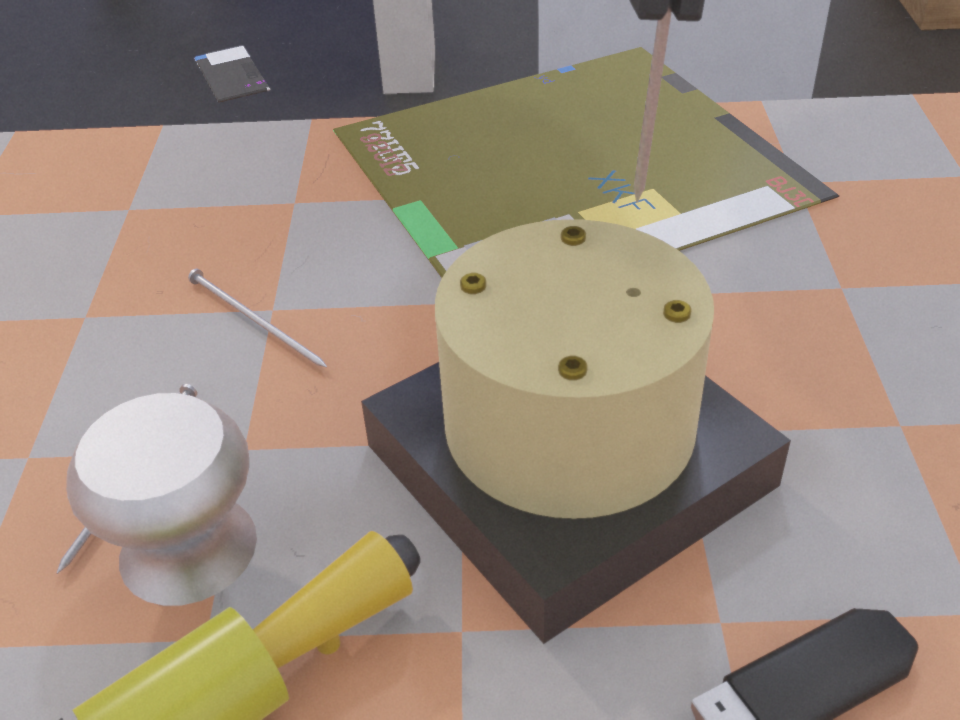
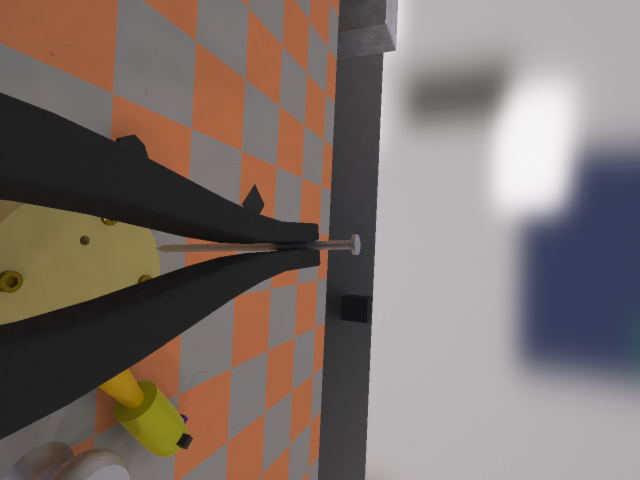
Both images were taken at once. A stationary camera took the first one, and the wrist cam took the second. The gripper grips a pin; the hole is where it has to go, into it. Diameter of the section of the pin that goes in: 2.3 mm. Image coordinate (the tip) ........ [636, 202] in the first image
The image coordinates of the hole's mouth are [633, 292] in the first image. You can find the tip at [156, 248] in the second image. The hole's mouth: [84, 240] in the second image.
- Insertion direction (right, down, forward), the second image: [-0.93, -0.04, 0.37]
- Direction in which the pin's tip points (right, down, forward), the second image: [-0.93, 0.02, 0.37]
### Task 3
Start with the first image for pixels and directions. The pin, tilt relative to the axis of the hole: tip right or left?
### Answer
Left
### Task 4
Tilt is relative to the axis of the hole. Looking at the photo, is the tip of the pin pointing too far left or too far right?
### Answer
It's pointing too far left.
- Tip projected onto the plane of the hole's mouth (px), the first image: [629, 303]
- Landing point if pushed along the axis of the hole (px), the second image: [95, 245]
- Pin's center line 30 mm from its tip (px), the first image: [657, 63]
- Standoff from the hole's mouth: 26.5 mm
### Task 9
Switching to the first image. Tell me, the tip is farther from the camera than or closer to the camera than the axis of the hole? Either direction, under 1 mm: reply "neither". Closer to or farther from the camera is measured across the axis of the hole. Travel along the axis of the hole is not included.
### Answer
Closer
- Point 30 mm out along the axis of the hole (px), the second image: [155, 244]
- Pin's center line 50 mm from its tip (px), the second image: [306, 245]
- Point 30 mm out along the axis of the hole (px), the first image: [642, 176]
